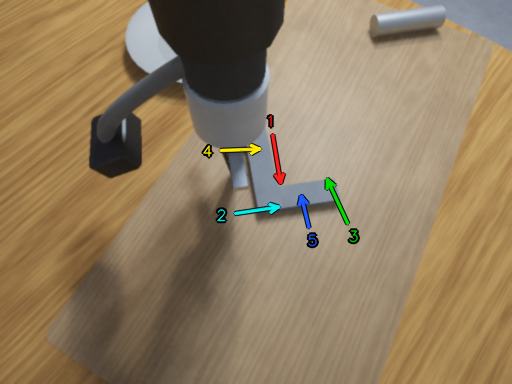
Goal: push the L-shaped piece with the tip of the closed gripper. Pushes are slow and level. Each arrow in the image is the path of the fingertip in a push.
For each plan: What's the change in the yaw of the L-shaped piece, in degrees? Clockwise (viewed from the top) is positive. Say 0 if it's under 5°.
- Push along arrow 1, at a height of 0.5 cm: 0
